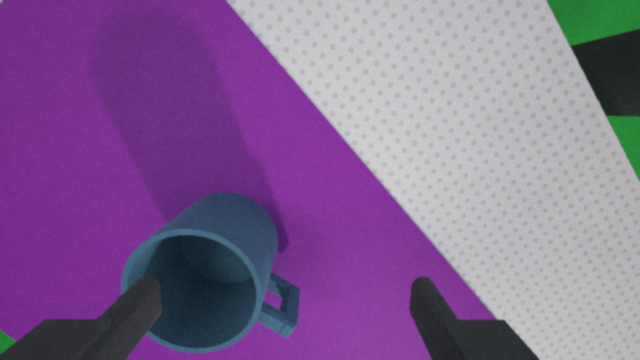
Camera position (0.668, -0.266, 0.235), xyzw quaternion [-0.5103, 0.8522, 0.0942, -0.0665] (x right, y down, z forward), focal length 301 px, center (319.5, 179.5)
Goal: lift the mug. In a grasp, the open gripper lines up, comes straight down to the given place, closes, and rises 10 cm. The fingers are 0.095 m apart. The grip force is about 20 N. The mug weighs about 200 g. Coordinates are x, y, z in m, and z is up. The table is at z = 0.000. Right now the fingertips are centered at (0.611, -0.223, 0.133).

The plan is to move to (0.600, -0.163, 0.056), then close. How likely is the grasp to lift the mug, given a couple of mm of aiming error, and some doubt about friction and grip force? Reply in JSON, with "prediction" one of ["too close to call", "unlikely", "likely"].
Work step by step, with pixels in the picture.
Open fingertips: (152, 277) and (297, 277)
Their height above the table: 0.056 m
Way in: a finger hits the mug at (128, 282).
Answer: {"prediction": "unlikely"}
